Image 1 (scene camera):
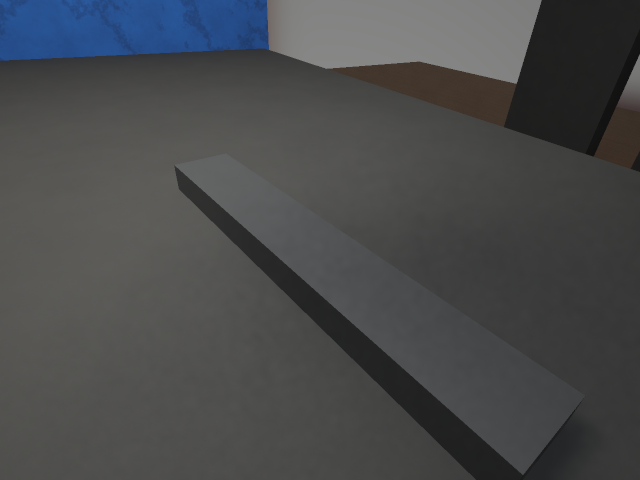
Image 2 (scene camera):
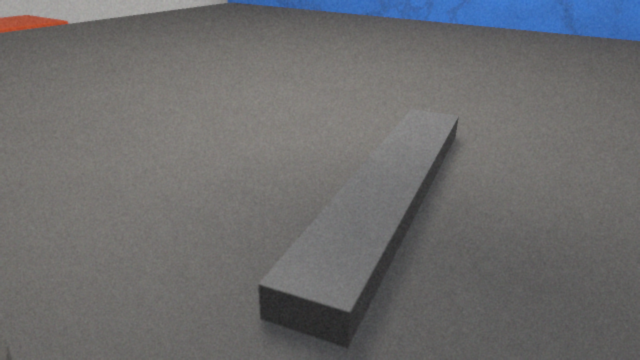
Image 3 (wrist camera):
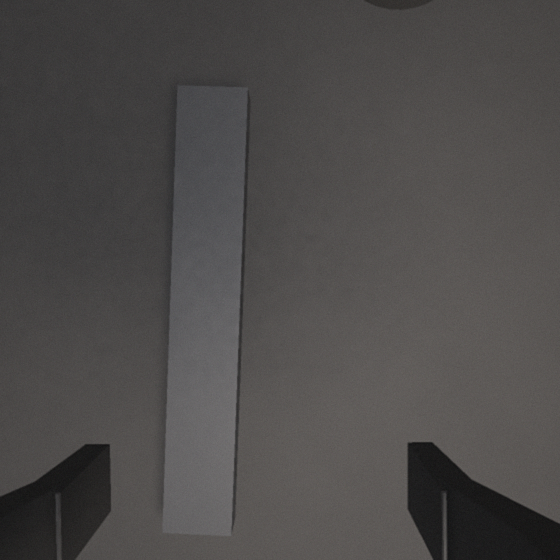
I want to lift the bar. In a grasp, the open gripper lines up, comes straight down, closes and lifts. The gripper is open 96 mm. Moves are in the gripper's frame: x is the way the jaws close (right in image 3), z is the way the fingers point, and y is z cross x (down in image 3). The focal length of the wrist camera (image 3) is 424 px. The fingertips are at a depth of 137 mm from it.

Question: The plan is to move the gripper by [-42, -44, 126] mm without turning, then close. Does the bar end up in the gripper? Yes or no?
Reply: Yes

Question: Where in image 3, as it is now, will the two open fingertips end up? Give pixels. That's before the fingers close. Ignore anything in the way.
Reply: [126, 310] and [280, 308]

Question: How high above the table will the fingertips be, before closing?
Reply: 17 mm
